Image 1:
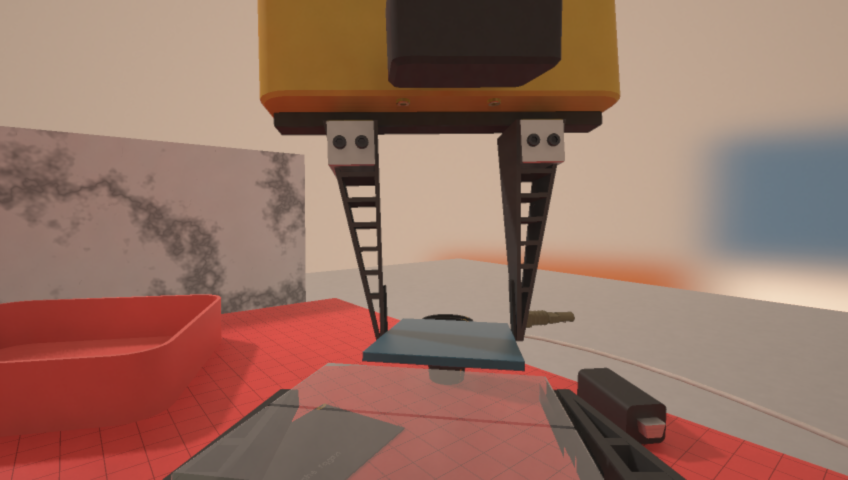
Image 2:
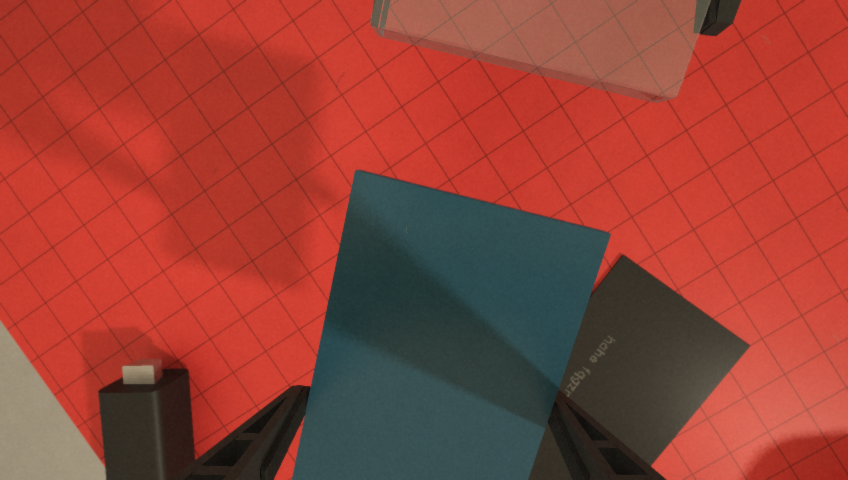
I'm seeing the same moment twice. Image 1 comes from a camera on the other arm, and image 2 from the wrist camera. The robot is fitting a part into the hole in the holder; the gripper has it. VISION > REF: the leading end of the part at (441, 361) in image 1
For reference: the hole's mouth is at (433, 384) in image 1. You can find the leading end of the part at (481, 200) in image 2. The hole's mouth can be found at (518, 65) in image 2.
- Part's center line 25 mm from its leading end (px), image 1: (447, 344)
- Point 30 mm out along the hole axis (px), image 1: (443, 355)
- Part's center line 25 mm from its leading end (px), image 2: (448, 321)
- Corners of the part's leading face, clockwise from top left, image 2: (355, 169), (358, 169), (606, 230), (611, 233)
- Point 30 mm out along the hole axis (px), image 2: (474, 229)
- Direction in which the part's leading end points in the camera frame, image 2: [0.23, -0.95, -0.20]
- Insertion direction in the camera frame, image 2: [0.24, -0.95, -0.20]
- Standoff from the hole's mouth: 24.5 mm
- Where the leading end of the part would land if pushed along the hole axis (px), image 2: (517, 66)
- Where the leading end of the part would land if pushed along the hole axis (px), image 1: (433, 386)
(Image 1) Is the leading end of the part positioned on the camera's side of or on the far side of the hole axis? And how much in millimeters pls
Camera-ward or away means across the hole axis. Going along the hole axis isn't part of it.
0.5 mm to the far side
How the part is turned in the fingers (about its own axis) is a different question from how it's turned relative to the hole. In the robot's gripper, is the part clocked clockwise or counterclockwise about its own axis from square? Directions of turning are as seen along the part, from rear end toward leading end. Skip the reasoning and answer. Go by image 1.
Counterclockwise
